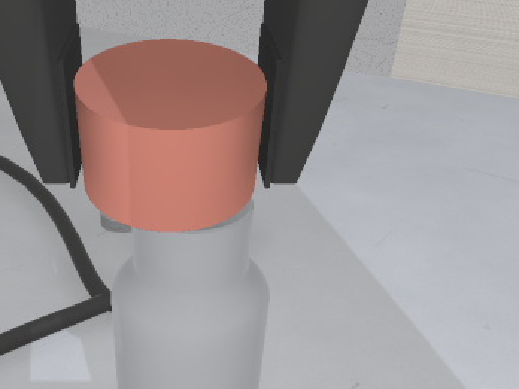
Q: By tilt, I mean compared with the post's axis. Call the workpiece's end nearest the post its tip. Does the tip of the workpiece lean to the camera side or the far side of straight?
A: It leans to the far side, by 8°.
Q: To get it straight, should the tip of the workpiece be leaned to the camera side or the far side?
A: Lean it 8° to the camera side.
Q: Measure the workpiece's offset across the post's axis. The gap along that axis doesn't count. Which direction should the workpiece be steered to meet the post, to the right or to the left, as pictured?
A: It should be steered to the right.
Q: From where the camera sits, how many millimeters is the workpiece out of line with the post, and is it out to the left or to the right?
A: 3.8 mm, to the left
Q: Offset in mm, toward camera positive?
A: 8.4 mm
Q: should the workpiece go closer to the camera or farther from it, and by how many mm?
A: farther from the camera, 8.4 mm
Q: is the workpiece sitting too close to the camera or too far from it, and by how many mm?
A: too close to the camera, 8.4 mm
